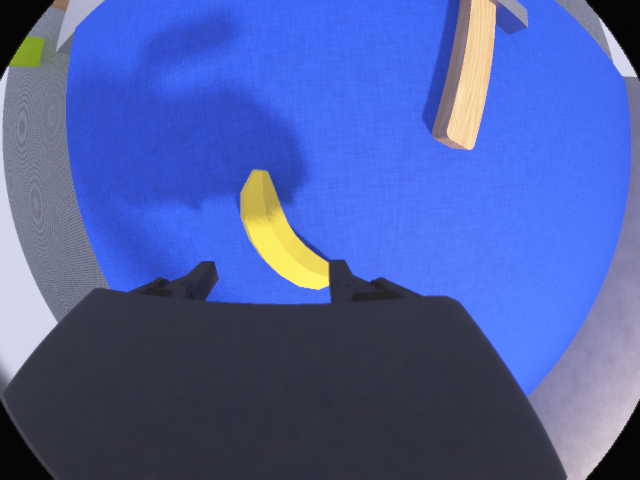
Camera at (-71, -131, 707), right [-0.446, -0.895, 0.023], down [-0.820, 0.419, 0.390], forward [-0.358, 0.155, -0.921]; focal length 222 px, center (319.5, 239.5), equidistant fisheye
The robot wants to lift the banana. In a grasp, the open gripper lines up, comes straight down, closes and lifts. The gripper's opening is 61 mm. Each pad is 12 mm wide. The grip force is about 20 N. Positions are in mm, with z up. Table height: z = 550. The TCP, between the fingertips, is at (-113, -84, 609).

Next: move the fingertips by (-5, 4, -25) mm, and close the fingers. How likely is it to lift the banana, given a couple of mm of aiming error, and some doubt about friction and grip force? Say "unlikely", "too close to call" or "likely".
unlikely
